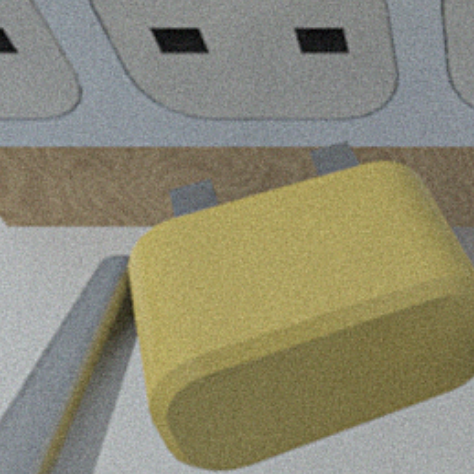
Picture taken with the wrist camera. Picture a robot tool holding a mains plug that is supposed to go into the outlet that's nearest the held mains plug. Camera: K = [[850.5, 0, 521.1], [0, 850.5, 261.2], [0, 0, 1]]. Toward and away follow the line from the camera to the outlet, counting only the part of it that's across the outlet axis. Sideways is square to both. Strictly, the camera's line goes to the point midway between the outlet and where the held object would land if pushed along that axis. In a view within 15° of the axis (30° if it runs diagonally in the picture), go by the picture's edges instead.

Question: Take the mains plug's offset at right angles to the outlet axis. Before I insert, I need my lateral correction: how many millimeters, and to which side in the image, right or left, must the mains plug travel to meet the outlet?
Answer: 6.4 mm, left
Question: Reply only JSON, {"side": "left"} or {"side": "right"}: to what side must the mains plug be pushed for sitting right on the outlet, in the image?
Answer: {"side": "left"}
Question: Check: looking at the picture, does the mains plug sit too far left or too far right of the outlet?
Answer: Too far right
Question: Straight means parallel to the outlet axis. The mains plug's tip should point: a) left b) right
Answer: b
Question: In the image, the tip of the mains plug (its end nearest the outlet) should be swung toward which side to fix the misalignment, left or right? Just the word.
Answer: right
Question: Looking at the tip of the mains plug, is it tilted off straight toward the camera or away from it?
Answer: Away
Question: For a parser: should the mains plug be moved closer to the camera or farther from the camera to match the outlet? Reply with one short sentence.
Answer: It should be moved closer to the camera.
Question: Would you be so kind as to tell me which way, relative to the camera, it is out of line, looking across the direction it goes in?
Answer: Away from the camera
